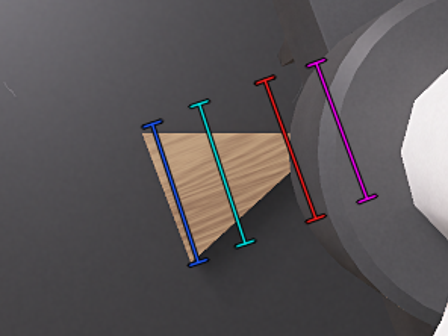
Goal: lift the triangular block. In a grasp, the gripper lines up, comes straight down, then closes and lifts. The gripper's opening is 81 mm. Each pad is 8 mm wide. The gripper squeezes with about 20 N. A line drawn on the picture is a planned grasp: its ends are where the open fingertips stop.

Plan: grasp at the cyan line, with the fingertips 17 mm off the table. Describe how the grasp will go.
It's held firmly, and lifts cleanly.
